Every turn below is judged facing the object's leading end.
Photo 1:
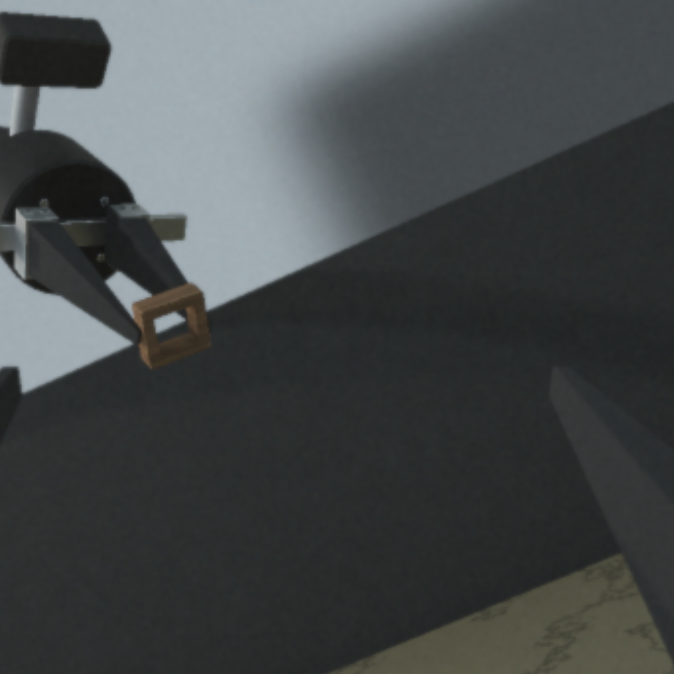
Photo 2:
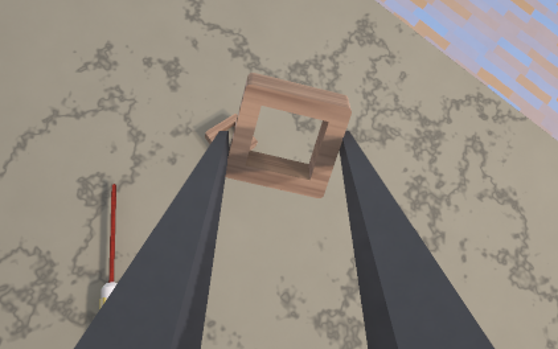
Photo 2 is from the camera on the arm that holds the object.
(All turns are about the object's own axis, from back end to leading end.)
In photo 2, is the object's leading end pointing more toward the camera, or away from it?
away
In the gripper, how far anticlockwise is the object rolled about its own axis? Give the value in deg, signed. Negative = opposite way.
15
